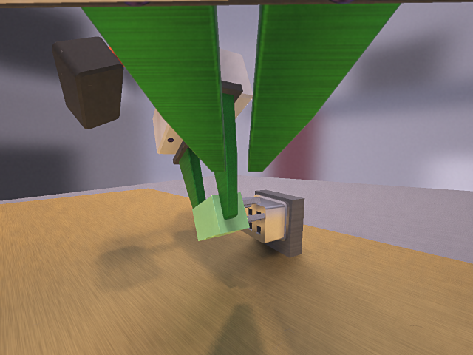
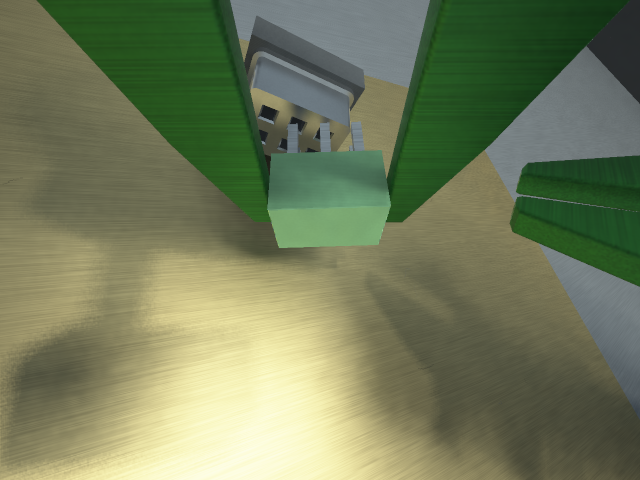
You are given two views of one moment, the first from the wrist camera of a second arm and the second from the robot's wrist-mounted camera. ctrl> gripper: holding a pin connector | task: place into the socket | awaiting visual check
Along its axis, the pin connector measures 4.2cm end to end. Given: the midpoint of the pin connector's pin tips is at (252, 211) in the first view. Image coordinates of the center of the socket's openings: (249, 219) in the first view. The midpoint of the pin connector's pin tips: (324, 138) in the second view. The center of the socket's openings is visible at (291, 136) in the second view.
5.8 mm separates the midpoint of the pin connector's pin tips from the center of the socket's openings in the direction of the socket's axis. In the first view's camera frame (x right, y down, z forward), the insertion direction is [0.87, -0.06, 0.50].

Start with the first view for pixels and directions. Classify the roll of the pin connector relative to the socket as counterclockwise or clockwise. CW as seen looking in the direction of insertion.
Counterclockwise

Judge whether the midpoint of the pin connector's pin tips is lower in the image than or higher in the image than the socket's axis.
Higher

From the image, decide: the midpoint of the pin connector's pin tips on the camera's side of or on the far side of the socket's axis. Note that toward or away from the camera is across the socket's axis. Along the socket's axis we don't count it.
Camera's side

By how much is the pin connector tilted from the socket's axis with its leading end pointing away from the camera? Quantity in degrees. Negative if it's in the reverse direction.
+3

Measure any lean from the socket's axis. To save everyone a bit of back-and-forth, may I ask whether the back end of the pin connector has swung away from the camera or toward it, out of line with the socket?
Toward
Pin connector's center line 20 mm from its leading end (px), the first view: (231, 215)
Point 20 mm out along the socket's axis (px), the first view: (230, 222)
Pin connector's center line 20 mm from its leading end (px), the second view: (326, 177)
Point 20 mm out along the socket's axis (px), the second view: (288, 171)
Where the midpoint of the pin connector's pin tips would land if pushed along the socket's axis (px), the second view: (324, 128)
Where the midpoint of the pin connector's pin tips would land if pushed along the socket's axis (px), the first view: (257, 210)
